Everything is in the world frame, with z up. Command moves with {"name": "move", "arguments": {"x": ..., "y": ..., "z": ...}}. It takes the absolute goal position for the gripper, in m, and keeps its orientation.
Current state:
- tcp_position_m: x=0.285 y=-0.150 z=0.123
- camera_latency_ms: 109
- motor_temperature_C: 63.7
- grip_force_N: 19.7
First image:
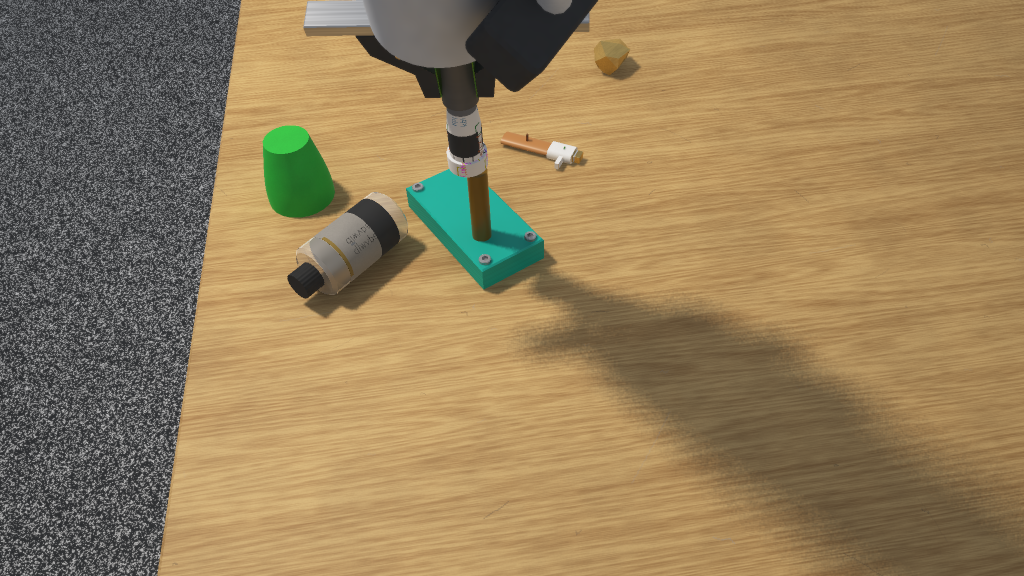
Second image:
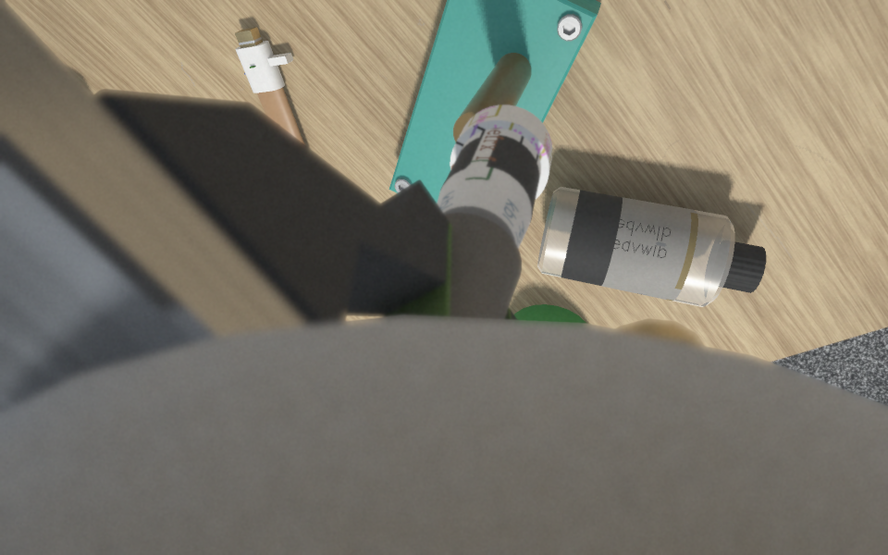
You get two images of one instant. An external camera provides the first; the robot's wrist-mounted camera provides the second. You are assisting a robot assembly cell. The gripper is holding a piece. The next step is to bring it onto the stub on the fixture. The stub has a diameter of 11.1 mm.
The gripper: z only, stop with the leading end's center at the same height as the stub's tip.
{"name": "move", "arguments": {"x": 0.285, "y": -0.150, "z": 0.110}}

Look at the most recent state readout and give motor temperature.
63.7 C
